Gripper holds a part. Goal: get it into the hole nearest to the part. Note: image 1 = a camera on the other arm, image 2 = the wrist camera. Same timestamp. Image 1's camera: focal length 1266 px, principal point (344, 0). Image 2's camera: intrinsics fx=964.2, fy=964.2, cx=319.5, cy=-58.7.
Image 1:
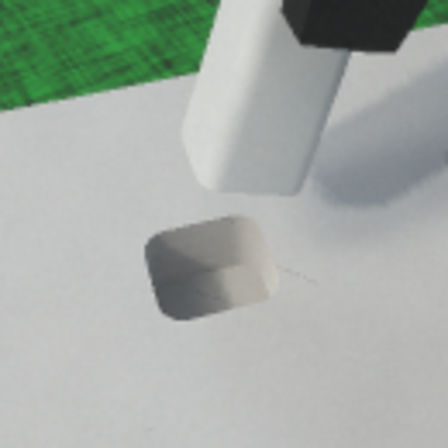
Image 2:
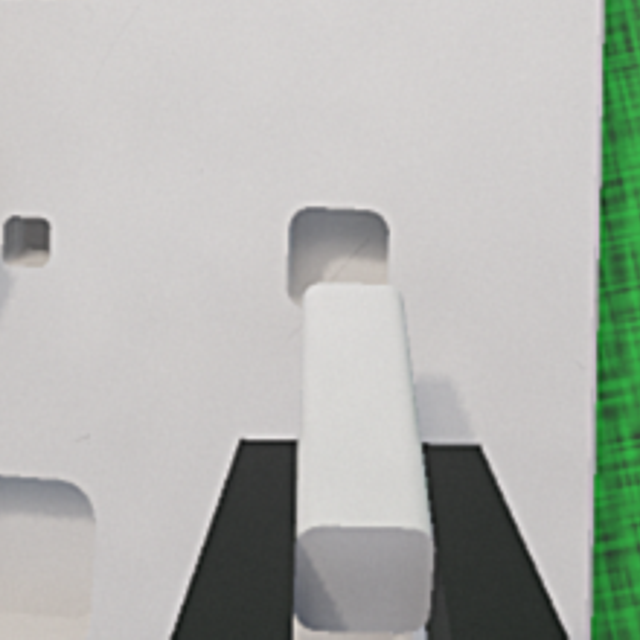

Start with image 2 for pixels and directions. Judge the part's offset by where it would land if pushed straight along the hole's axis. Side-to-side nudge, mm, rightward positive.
-3.7 mm

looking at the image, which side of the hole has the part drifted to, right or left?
right

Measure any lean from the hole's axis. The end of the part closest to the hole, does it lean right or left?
It leans left.

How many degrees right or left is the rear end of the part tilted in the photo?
6° right.

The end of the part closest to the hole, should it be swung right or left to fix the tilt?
It should be swung right.

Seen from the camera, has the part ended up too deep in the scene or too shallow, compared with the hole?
Too deep

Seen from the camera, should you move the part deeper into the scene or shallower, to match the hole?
Shallower

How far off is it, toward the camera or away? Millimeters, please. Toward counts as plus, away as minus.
-5.1 mm

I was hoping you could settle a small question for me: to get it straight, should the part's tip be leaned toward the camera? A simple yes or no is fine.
No

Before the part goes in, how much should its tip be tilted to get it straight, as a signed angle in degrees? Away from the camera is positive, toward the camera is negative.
+19°
